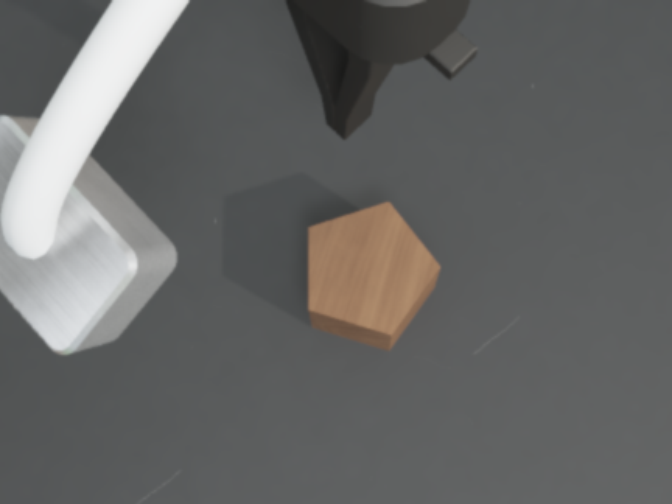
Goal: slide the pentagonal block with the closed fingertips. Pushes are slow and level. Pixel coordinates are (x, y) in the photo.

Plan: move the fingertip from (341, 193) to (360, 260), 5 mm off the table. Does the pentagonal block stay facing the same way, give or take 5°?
Yes.
